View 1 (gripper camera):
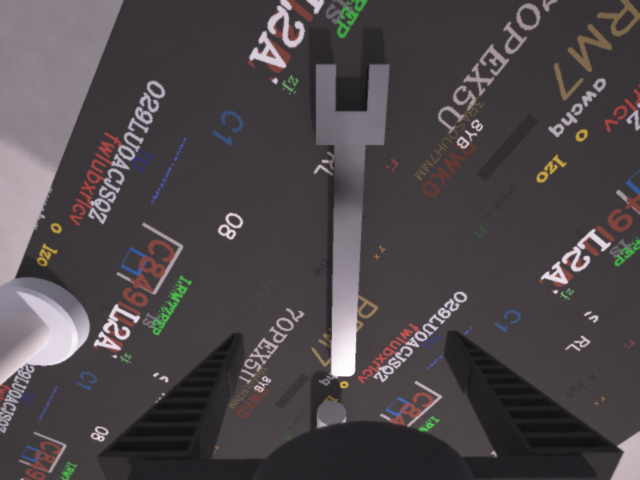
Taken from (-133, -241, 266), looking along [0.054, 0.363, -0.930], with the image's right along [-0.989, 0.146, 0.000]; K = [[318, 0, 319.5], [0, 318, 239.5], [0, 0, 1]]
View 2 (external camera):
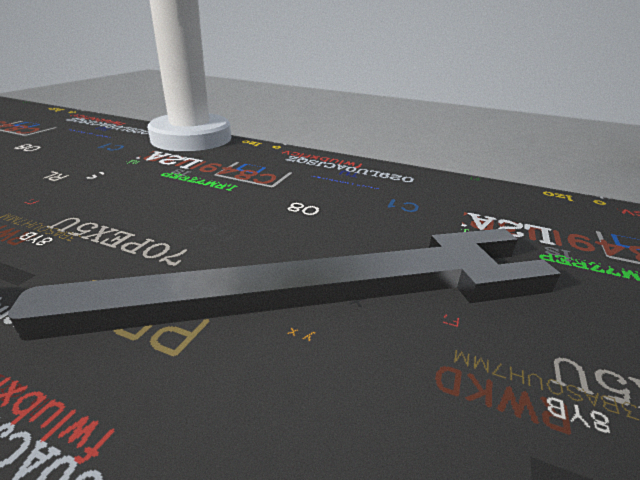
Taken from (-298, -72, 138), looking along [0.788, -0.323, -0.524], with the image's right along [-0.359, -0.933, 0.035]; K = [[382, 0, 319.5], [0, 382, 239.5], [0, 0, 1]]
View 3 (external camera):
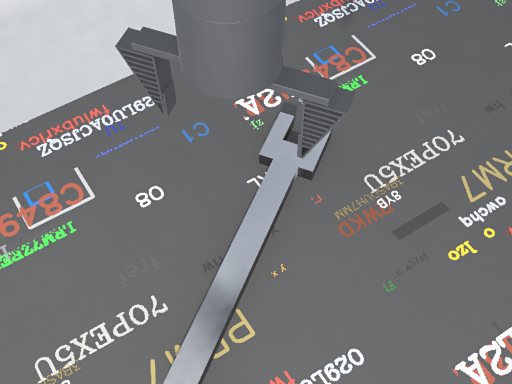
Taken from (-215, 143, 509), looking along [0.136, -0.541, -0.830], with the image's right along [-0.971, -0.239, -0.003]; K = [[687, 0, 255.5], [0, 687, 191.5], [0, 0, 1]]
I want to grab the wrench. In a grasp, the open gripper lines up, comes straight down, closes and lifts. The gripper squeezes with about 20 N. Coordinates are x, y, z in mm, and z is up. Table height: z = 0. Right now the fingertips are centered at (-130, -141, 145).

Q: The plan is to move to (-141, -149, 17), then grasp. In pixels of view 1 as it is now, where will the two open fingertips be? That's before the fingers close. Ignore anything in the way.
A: (289, 231) and (403, 230)

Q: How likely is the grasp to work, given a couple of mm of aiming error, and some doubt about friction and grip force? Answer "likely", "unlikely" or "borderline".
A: unlikely

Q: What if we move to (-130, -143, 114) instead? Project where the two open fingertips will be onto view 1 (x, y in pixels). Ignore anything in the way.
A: (255, 303) and (424, 301)

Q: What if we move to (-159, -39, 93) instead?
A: (331, 402) and (459, 401)
